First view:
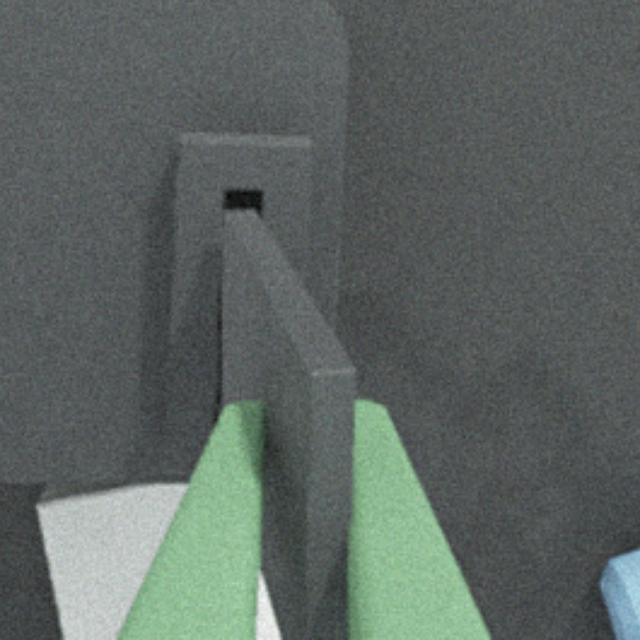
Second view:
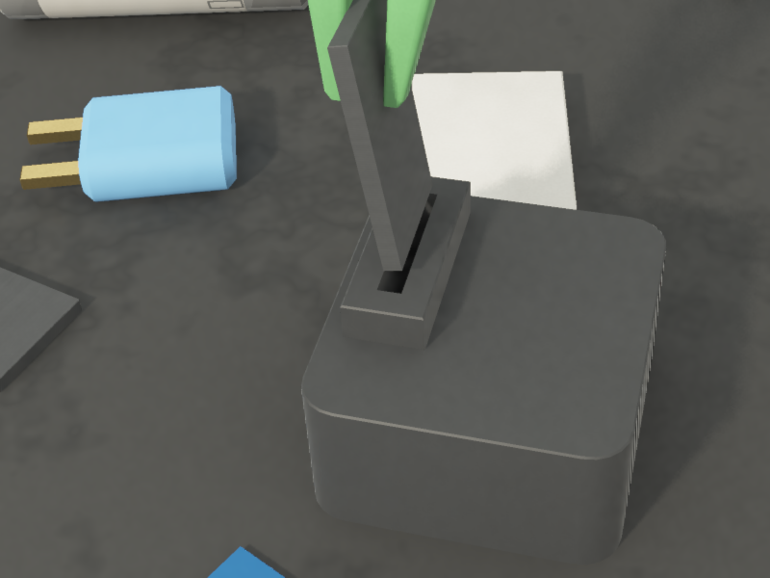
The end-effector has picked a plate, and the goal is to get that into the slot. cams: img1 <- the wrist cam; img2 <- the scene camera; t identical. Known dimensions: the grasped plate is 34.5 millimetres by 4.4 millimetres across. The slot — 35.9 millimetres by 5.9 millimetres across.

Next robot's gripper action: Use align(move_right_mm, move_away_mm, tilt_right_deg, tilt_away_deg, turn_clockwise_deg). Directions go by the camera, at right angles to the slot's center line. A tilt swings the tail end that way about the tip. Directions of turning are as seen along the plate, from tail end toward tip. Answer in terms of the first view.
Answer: align(-0.1, -1.5, -10, -4, 2)
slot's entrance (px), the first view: (238, 309)
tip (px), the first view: (237, 325)
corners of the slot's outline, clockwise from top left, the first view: (223, 188), (263, 189), (253, 429), (213, 428)
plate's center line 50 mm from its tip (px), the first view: (311, 503)
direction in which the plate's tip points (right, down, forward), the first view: [-0.23, -0.13, 0.96]
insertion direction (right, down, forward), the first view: [-0.06, -0.05, 1.00]
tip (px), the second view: (409, 226)
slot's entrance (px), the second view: (408, 240)
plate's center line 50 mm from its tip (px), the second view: (365, 39)
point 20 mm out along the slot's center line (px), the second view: (405, 175)
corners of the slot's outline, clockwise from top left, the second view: (414, 191), (437, 194), (401, 293), (376, 290)
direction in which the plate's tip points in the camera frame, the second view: [0.20, 0.78, 0.59]
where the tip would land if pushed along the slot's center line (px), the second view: (409, 236)
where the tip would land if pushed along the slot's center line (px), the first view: (238, 319)
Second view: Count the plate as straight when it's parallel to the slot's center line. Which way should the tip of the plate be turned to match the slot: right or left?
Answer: Left
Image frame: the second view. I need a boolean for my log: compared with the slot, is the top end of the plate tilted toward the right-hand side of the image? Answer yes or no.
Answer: no
